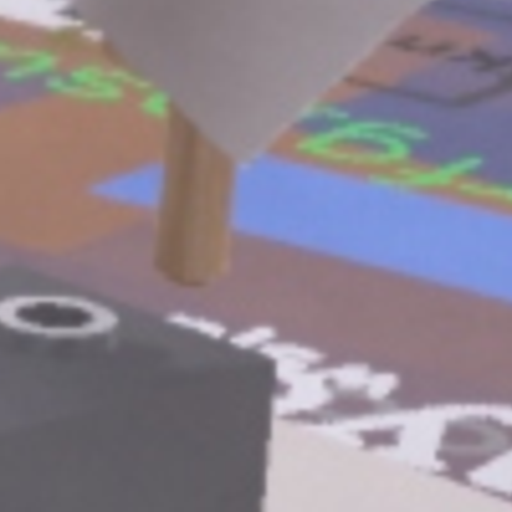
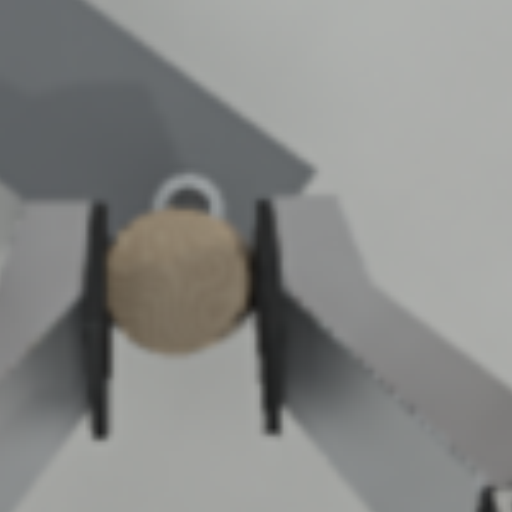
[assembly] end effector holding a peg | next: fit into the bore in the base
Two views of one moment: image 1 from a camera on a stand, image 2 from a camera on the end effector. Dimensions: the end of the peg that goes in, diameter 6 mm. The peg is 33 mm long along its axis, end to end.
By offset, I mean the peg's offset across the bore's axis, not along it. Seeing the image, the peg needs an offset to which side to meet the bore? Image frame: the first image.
The left
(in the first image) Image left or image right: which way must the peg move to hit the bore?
Image left
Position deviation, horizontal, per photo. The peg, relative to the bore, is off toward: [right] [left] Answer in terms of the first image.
Right
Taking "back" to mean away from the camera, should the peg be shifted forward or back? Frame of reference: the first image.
forward
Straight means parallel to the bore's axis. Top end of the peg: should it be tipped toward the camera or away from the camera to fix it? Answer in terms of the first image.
away
